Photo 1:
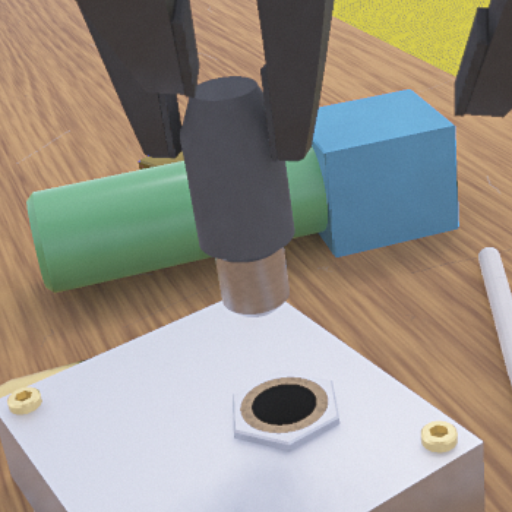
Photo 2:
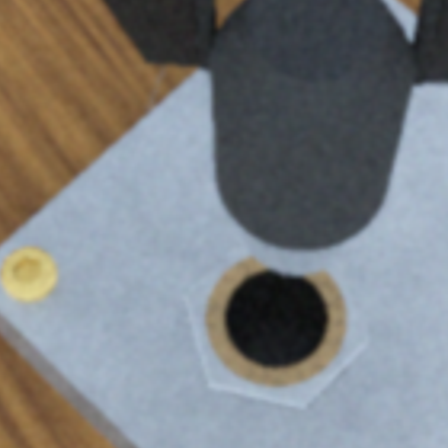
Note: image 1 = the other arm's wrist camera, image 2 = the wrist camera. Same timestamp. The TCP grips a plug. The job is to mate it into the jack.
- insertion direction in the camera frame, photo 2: [-0.02, 0.40, 0.92]

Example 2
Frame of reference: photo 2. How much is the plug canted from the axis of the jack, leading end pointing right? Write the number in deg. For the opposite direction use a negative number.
-0.8
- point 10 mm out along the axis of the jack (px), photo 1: (278, 361)
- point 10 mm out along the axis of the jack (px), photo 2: (277, 289)
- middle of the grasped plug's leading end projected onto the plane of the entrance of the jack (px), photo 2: (292, 301)
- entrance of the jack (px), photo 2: (276, 317)
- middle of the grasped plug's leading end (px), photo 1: (257, 304)
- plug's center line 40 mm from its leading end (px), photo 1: (224, 95)
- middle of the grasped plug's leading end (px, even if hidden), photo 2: (296, 225)
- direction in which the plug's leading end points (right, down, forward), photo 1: [0.11, 0.89, 0.44]

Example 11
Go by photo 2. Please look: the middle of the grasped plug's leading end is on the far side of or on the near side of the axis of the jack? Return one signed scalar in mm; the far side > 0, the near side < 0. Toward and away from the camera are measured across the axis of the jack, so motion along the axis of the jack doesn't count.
2.2

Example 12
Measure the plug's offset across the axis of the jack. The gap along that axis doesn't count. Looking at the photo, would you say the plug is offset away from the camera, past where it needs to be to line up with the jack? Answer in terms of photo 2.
Yes
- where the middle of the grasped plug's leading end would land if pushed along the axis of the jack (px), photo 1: (272, 410)
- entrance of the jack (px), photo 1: (284, 404)
